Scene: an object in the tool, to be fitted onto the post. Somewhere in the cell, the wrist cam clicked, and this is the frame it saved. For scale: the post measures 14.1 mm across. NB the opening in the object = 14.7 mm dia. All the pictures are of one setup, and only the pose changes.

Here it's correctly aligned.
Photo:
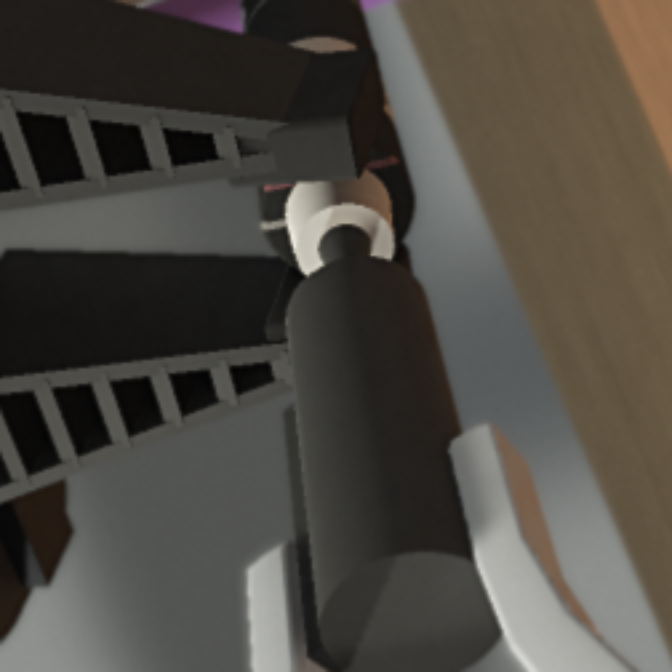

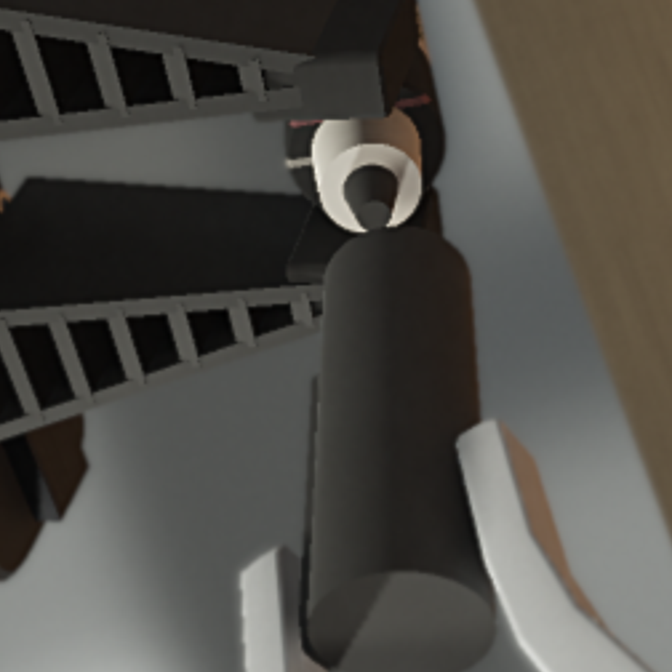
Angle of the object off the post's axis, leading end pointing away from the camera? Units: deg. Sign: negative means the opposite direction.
-4
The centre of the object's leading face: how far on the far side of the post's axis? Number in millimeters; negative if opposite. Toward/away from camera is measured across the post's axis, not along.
3
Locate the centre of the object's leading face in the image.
(397, 283)
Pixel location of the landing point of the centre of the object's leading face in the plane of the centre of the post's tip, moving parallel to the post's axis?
(391, 238)
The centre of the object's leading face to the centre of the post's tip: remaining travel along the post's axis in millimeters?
10 mm

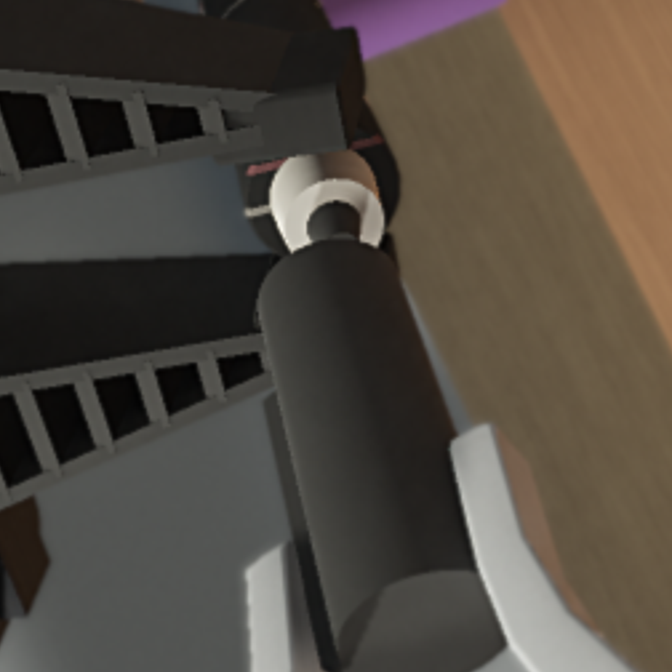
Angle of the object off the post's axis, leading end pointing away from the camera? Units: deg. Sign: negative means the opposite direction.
-10
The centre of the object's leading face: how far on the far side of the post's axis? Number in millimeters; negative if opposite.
1
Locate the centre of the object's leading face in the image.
(329, 297)
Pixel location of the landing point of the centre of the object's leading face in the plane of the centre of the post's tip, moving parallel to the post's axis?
(319, 266)
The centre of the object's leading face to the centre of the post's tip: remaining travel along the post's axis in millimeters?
8 mm

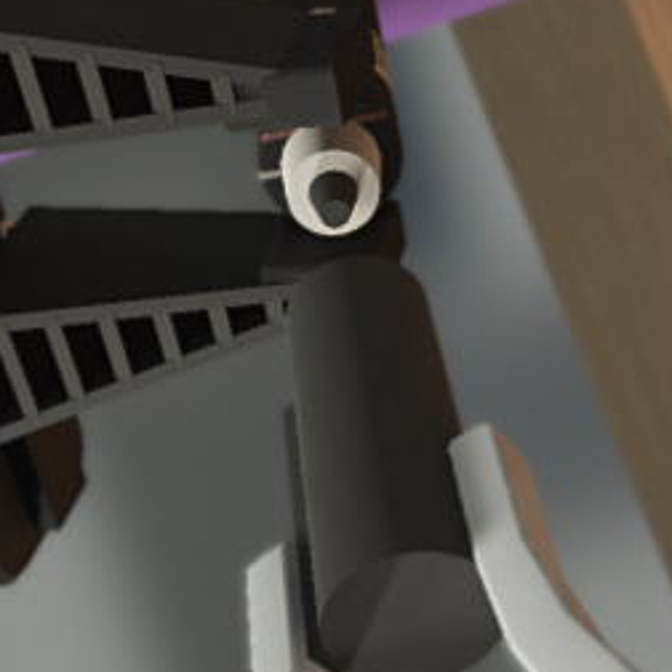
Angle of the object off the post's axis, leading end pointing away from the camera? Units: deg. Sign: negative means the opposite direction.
-2
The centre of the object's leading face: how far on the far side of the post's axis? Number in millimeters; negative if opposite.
1
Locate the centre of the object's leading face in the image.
(357, 316)
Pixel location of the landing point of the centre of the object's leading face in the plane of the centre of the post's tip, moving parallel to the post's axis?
(347, 217)
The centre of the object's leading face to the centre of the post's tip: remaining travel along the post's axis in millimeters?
25 mm

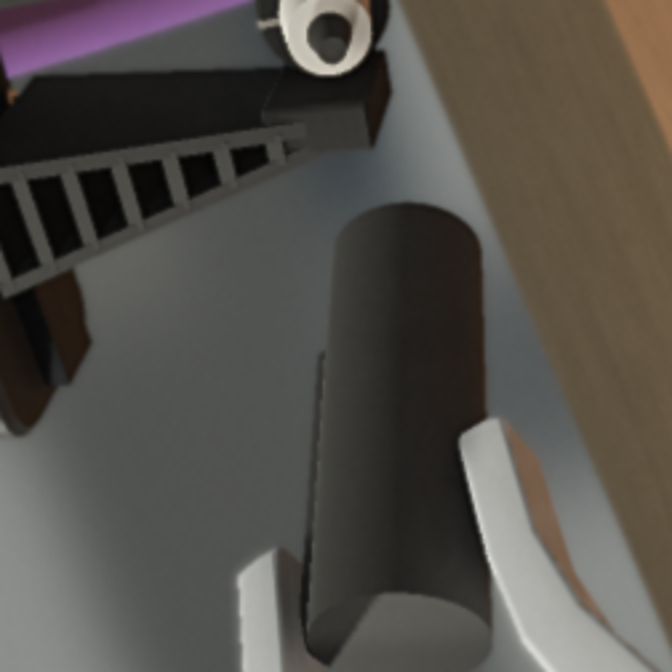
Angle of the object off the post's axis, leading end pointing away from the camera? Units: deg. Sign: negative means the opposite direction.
-12
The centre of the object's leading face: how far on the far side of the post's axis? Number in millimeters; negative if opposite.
2
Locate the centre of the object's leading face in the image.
(406, 256)
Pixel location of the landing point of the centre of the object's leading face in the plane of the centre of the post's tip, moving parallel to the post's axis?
(358, 59)
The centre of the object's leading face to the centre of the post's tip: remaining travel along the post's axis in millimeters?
57 mm

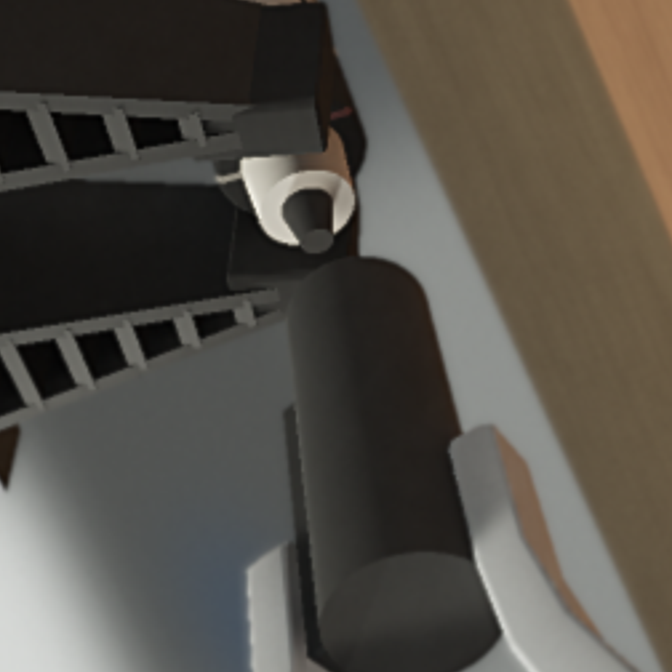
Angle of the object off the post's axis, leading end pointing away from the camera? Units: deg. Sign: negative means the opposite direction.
15
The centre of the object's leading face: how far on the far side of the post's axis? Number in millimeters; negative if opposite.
-2
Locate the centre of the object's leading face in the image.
(357, 316)
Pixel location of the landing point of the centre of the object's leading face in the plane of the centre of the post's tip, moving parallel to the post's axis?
(328, 226)
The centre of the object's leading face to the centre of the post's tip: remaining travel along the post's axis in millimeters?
16 mm
